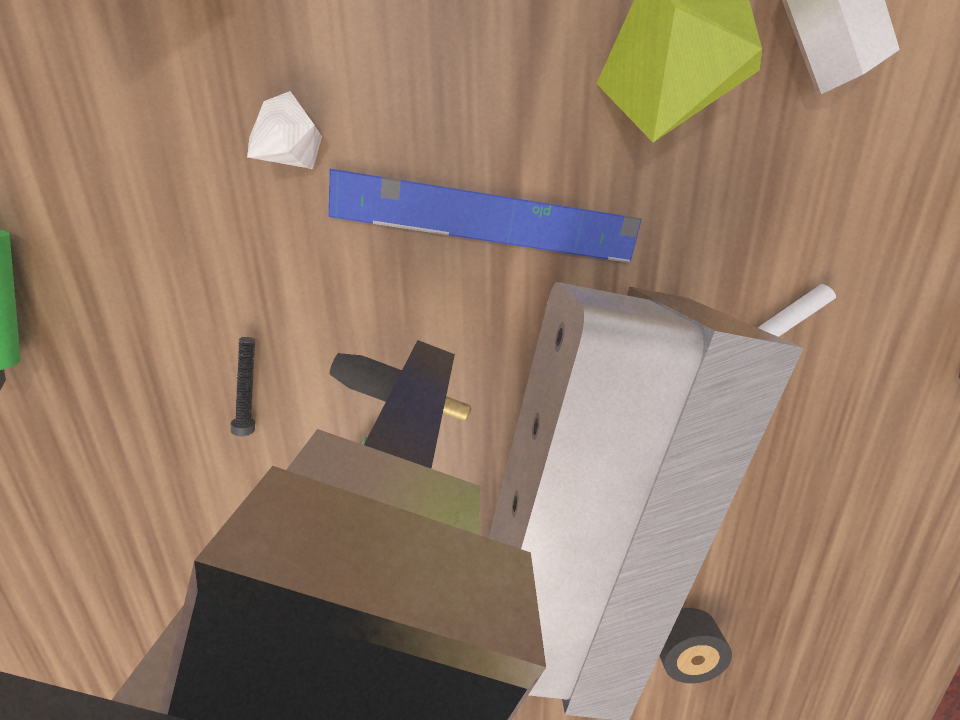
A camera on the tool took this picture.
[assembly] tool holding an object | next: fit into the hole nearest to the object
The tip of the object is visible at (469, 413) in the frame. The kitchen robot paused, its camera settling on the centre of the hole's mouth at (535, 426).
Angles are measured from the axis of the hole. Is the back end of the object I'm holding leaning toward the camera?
Yes.
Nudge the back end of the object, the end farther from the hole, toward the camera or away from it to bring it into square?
Away from it
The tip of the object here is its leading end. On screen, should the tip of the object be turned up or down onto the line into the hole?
up
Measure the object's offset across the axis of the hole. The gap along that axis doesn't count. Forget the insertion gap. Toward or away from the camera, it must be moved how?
Away from the camera
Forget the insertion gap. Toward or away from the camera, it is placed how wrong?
Too much toward the camera
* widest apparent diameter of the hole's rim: 17 px
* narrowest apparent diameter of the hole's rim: 4 px
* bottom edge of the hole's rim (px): (534, 435)
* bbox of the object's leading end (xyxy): [467, 408, 471, 419]
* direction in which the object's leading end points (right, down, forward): [0.93, 0.36, 0.12]
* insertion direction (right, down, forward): [0.98, 0.17, 0.08]
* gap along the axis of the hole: 23.2 mm
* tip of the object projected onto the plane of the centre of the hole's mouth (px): (538, 425)
